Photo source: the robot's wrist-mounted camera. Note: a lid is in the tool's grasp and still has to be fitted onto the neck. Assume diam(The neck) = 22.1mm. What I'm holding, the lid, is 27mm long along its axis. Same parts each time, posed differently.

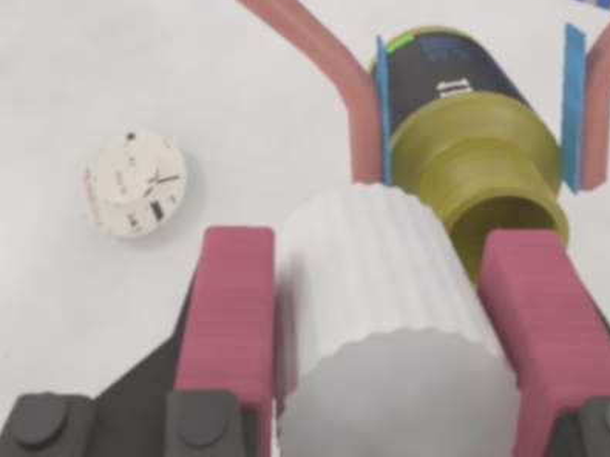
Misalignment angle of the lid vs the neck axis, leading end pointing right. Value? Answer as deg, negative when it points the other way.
-5
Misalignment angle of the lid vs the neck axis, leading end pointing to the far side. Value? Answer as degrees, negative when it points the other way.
1
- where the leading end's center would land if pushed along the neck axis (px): (357, 243)

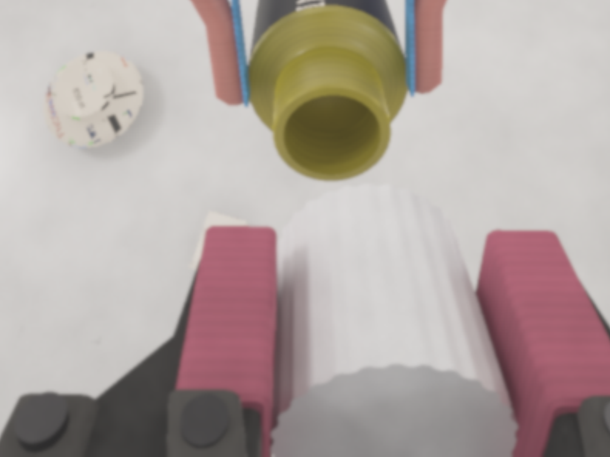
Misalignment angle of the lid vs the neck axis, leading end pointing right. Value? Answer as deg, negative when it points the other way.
0
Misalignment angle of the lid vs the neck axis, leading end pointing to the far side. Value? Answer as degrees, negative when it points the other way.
0
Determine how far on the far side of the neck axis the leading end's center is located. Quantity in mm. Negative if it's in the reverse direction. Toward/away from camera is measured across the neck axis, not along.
6
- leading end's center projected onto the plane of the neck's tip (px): (355, 161)

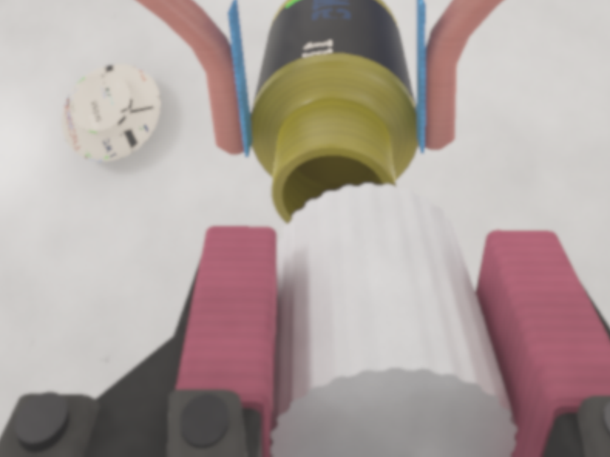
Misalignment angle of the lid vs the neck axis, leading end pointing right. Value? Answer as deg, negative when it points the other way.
-3
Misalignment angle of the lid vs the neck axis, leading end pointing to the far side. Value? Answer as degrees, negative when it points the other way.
-1
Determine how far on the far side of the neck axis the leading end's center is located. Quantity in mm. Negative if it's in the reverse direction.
0
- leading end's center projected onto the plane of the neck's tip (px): (364, 198)

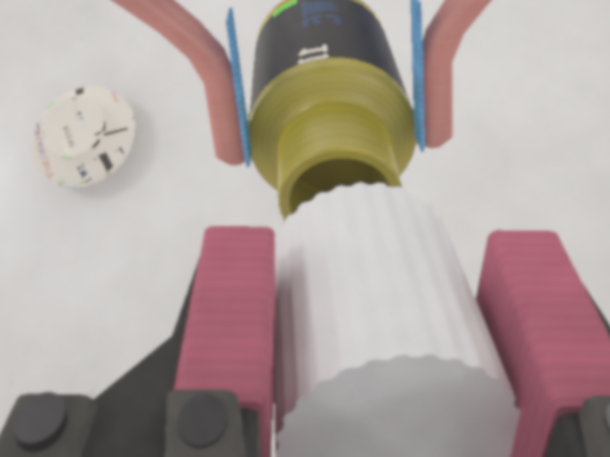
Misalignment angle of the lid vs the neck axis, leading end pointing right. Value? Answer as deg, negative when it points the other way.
-2
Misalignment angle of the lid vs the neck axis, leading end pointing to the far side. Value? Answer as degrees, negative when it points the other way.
1
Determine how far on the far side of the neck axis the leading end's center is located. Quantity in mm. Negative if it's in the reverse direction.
0
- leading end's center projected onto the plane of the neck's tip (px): (351, 200)

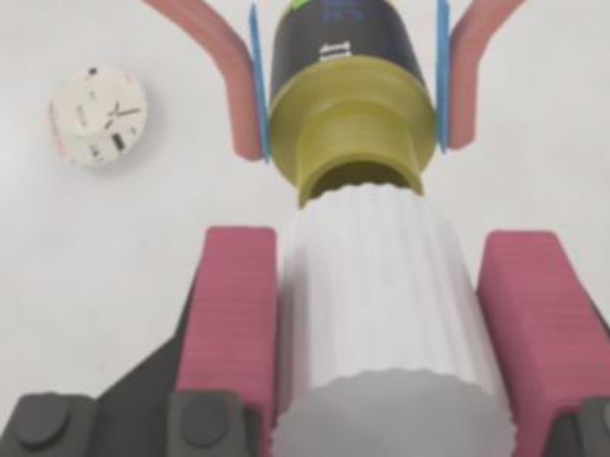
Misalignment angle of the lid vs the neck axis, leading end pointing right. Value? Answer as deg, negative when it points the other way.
0
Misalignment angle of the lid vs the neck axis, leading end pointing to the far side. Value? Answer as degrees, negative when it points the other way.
0
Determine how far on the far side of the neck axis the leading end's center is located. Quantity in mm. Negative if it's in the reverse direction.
0
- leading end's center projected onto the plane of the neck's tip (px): (360, 201)

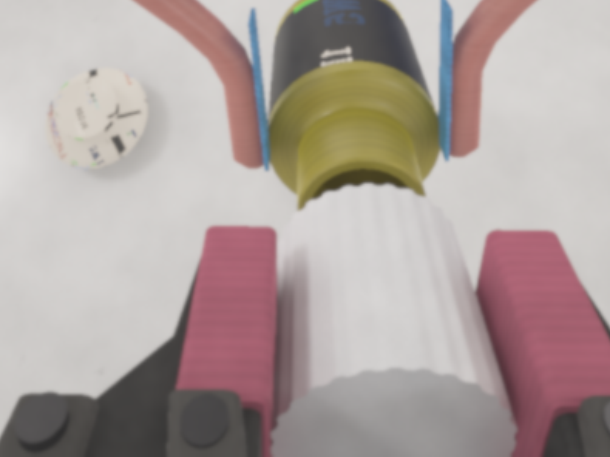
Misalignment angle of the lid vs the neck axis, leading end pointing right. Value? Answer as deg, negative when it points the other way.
0
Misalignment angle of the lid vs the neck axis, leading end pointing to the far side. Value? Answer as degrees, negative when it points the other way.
0
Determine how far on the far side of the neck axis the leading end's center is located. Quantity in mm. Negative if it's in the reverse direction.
0
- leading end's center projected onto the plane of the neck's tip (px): (362, 210)

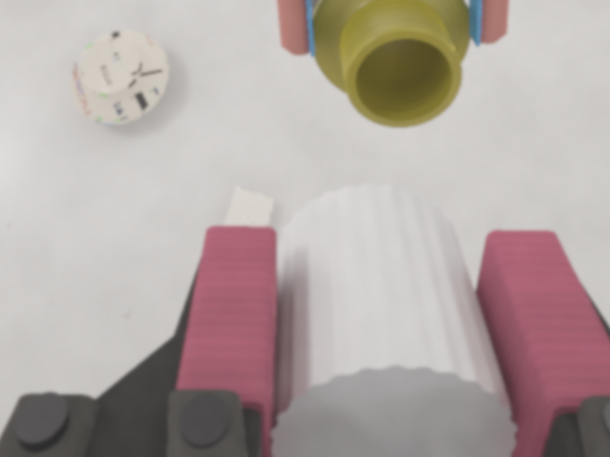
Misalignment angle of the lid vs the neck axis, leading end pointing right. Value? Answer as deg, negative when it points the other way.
0
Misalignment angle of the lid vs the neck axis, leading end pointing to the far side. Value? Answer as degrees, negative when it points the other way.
0
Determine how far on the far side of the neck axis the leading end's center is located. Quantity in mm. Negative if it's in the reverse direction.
12
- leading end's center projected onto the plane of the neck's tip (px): (353, 143)

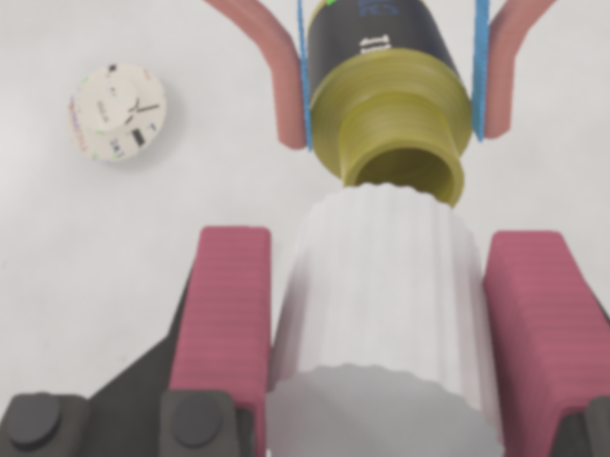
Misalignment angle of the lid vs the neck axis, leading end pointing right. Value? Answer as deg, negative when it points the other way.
10
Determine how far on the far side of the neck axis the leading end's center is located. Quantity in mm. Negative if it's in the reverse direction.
-2
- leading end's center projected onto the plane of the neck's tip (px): (374, 182)
